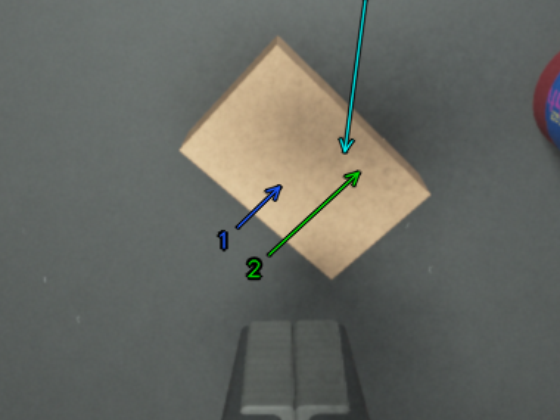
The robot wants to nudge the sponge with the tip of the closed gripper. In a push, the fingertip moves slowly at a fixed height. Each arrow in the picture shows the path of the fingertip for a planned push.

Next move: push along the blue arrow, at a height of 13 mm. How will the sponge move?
It slides along with almost no turn.
